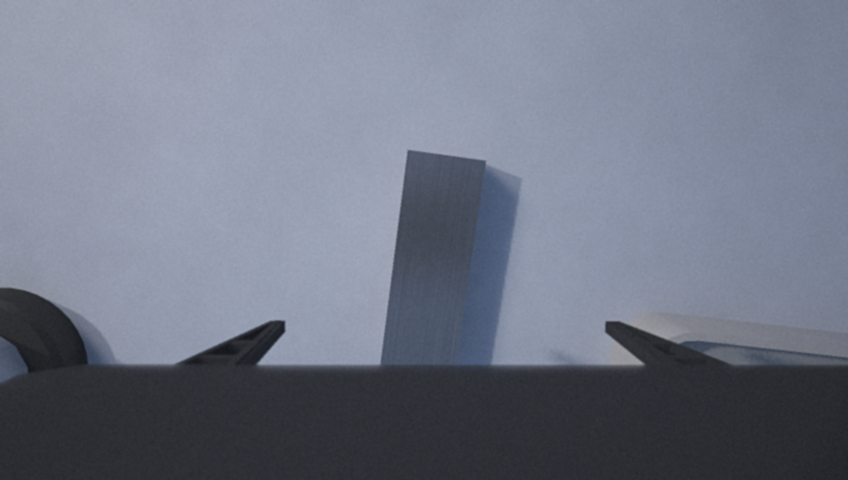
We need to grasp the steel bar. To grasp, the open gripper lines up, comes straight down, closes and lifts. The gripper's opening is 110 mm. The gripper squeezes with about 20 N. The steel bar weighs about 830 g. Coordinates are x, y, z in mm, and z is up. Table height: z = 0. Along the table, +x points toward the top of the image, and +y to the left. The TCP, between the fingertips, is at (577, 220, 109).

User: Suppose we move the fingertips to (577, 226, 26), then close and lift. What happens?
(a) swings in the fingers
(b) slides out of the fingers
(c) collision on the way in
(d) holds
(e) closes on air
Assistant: e

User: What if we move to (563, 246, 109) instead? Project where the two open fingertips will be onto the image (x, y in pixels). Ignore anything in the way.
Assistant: (213, 364) and (529, 364)

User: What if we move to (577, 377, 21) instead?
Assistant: (47, 272) and (250, 272)

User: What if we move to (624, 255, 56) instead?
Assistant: (239, 186) and (483, 188)

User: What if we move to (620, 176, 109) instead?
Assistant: (413, 201) and (742, 203)

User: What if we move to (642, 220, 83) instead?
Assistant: (298, 138) and (585, 141)

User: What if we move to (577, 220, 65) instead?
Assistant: (316, 292) and (561, 293)

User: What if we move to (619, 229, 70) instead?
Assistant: (288, 198) and (549, 199)

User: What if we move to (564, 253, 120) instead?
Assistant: (175, 377) and (518, 377)
